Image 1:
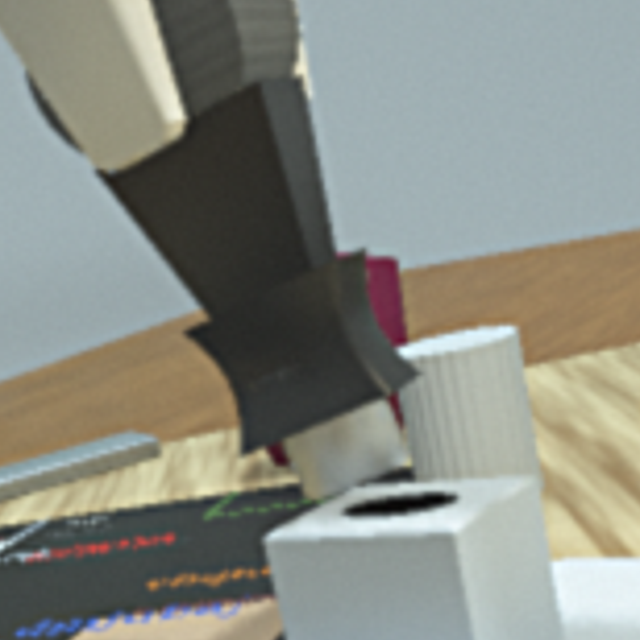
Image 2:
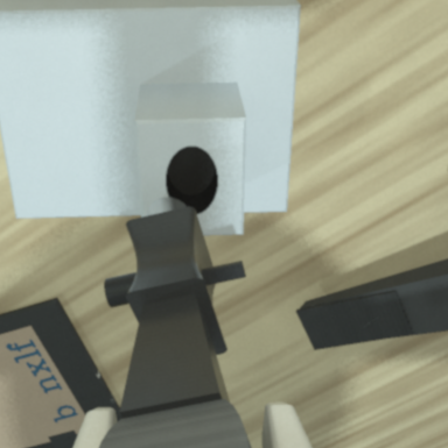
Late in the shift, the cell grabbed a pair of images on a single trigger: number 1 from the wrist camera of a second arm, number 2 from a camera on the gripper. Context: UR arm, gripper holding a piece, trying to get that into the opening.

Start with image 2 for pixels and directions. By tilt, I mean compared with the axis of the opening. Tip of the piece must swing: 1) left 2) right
2
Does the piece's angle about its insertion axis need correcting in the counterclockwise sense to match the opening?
No.
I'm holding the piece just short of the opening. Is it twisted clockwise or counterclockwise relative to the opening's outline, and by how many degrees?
Counterclockwise, 13 degrees.
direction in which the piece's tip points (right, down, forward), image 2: [-0.09, -0.68, 0.73]
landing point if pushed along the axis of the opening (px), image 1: [363, 497]
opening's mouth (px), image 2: [191, 181]
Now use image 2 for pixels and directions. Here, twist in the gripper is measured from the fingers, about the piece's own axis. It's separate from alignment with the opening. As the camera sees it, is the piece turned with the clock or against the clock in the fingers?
against
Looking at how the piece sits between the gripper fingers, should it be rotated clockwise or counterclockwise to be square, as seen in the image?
Clockwise
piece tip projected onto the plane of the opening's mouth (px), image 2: [171, 216]
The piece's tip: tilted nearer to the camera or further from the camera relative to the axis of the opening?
nearer
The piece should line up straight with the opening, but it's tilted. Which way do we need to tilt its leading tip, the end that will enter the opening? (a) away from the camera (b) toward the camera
a
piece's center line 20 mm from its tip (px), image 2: [180, 332]
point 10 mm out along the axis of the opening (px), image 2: [193, 216]
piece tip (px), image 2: [171, 222]
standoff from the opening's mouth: 1.7 mm
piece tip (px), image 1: [359, 479]
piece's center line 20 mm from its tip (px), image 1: [268, 276]
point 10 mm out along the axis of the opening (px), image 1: [377, 394]
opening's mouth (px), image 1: [399, 505]
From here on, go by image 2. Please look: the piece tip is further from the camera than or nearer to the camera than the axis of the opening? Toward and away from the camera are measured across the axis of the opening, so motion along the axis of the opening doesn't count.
further
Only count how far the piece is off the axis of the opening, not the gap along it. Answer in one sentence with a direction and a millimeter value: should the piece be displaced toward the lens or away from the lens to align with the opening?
It should be displaced 5.8 mm toward the lens.
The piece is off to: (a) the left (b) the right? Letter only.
a
